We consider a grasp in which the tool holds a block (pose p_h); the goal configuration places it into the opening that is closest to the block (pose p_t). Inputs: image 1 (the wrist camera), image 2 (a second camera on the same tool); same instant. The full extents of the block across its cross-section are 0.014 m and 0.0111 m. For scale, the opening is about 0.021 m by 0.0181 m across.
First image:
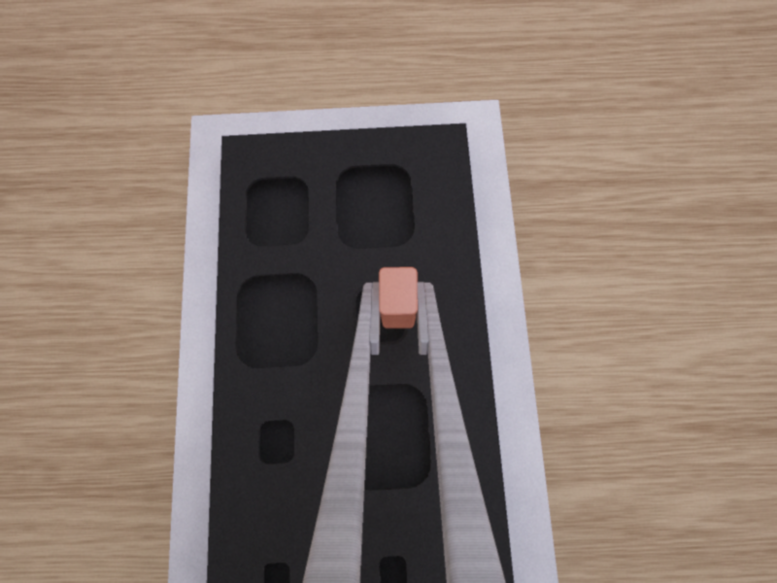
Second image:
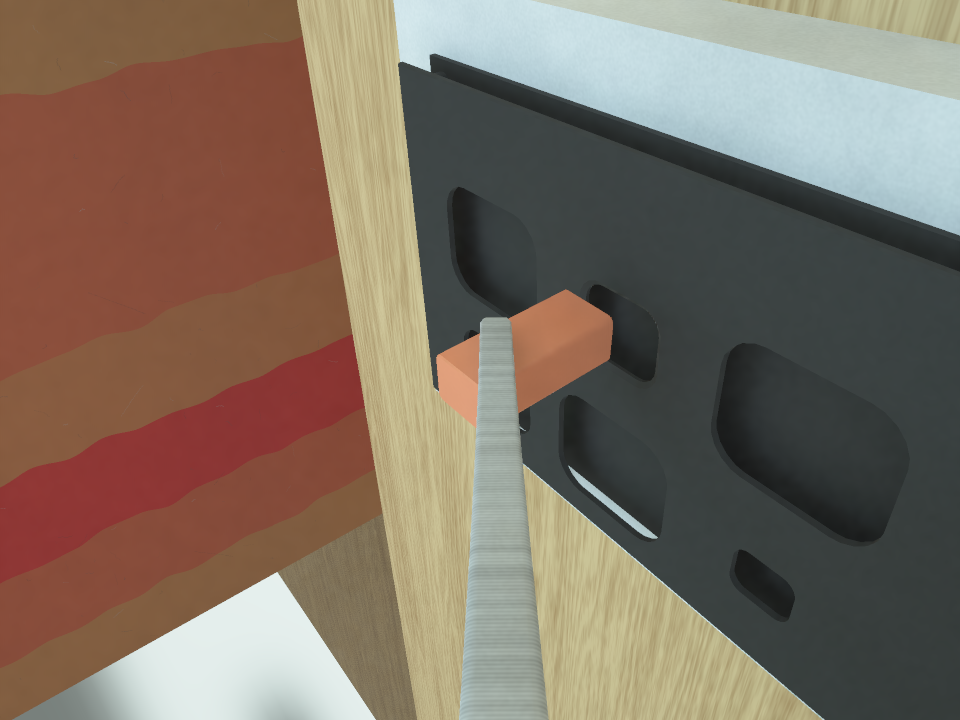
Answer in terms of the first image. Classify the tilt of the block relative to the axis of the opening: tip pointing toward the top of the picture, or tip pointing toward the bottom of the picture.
Up

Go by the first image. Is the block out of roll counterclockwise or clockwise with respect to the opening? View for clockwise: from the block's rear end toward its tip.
Clockwise

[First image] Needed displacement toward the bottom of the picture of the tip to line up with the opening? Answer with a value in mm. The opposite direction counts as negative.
0.1

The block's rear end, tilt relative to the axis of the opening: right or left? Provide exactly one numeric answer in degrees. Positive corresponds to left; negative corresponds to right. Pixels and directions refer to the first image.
1
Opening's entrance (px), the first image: (380, 313)
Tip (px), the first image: (398, 308)
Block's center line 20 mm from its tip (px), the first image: (398, 298)
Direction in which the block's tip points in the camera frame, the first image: [0.02, 0.20, 0.98]
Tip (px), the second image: (587, 324)
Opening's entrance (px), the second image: (616, 334)
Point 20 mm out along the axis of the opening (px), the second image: (544, 372)
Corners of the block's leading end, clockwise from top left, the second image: (563, 286), (615, 317), (610, 362), (561, 330)
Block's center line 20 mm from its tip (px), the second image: (511, 366)
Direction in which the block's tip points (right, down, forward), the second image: [0.78, -0.42, 0.47]
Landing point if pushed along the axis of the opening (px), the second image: (619, 308)
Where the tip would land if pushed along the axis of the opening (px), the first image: (398, 313)
